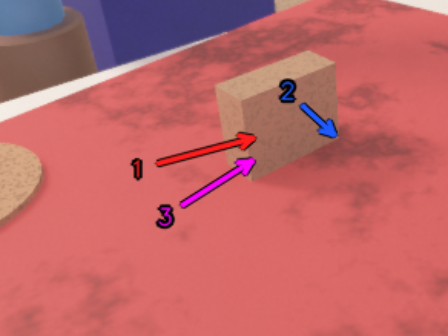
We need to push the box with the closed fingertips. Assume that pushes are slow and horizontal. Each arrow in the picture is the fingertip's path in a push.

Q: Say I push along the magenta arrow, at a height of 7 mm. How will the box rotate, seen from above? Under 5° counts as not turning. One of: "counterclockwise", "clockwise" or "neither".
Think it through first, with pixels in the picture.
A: The push goes from (182, 204) to (251, 161).
In the picture, it goes mostly right.
The center of mass is at (281, 113). Projected to the push's height, it's at (283, 140).
The push's line passes through the center of mass.
Pushing right, through the center of mass, slides it with almost no turn.
Answer: neither
